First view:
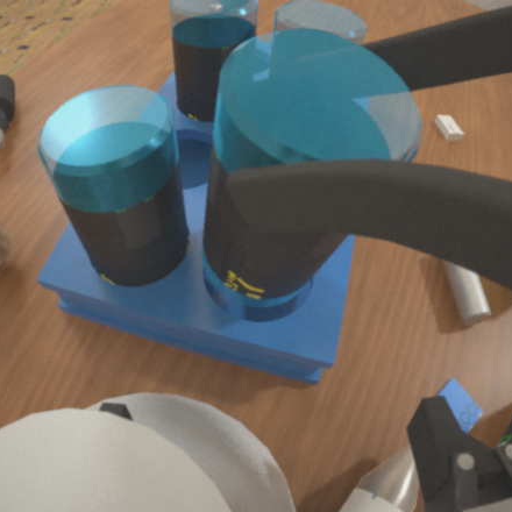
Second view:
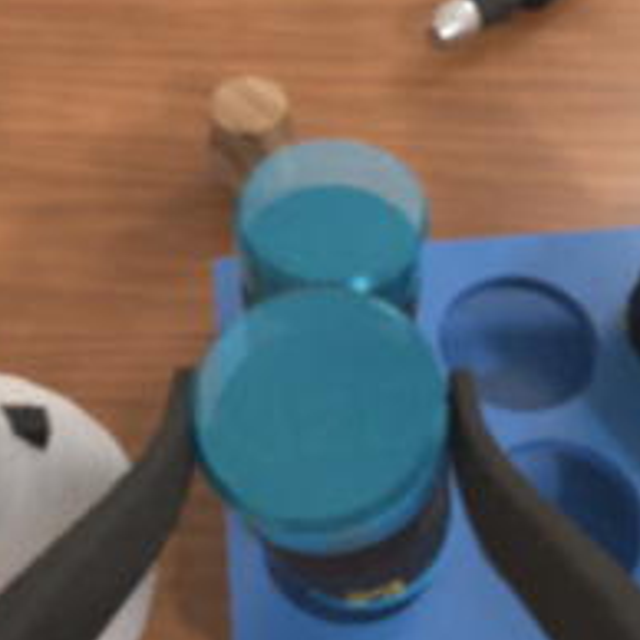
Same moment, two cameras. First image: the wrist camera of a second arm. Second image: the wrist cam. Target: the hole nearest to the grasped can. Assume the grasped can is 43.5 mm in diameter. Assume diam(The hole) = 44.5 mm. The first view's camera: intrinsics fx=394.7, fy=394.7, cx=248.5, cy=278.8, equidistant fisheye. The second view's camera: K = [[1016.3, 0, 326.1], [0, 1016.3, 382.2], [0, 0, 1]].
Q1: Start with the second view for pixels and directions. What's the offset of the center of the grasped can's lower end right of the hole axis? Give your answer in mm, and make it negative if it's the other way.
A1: 3
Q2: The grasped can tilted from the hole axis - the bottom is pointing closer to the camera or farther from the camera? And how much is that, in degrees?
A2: farther, 9 degrees
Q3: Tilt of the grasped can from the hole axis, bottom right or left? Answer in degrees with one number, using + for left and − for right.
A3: -7
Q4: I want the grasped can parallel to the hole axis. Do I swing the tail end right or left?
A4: right
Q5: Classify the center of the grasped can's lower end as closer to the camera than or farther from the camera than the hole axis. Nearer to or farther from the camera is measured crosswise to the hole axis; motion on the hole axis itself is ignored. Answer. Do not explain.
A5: farther
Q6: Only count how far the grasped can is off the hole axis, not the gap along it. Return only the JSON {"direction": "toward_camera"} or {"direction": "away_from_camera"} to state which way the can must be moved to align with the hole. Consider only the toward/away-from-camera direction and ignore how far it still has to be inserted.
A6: {"direction": "toward_camera"}
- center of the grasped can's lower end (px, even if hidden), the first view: (257, 254)
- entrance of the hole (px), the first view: (258, 270)
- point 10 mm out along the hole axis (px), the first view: (260, 257)
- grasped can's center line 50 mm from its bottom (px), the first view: (286, 186)
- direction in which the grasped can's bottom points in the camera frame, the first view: [-0.14, 0.32, 0.93]
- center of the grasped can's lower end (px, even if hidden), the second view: (363, 520)
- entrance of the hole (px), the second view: (350, 537)
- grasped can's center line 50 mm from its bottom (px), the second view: (339, 465)
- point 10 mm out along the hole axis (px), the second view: (351, 522)
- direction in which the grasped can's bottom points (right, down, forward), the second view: [0.13, 0.35, 0.93]
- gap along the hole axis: 6 mm
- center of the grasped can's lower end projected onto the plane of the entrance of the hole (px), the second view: (362, 529)
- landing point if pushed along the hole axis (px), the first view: (256, 262)
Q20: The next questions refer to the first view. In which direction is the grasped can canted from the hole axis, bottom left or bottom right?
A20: left
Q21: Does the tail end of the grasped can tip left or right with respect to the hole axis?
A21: right
